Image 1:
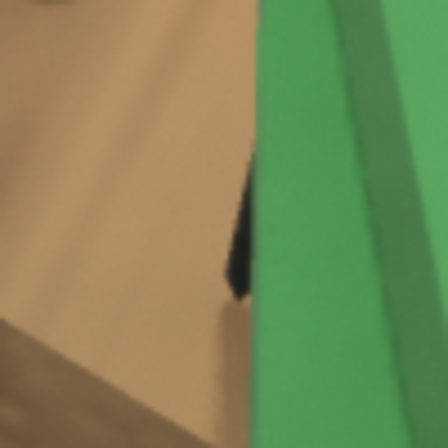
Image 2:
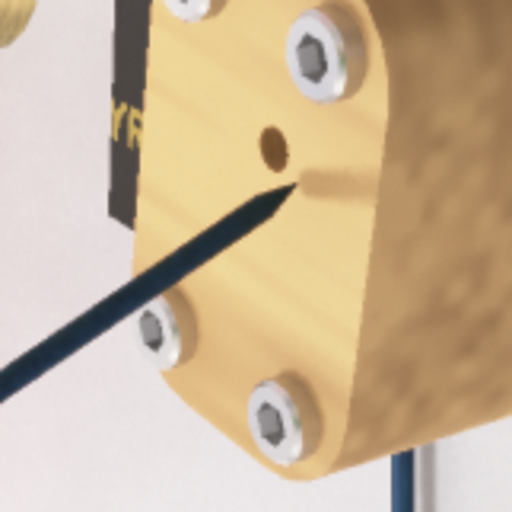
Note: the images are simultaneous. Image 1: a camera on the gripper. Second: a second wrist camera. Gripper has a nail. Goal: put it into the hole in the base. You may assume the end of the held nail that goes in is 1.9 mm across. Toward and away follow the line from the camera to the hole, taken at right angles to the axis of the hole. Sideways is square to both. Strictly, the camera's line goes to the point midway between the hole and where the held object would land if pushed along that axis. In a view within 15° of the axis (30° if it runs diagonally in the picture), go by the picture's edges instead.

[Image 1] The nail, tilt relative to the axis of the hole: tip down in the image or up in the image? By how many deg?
Down, 13°
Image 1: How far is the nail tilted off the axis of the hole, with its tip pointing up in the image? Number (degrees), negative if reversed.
-13
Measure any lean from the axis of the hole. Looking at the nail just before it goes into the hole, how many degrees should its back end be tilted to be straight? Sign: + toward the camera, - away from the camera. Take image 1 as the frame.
-11°
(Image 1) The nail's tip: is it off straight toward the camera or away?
Away, by 11°.
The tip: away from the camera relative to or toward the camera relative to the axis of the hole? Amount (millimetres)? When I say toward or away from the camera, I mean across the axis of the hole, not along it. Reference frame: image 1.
Toward, 3.1 mm
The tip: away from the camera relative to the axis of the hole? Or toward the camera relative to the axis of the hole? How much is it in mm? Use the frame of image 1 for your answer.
Toward, 3.1 mm
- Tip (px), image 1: (238,299)
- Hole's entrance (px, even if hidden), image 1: (278,267)
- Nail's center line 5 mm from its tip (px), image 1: (249,253)
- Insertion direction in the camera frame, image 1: [-0.28, 0.51, 0.81]
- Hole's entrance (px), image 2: (273,149)
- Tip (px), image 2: (296,184)
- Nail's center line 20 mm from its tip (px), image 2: (59,346)
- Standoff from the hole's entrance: 0.2 mm
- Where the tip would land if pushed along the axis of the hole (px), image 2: (298,183)
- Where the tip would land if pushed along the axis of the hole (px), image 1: (236,300)
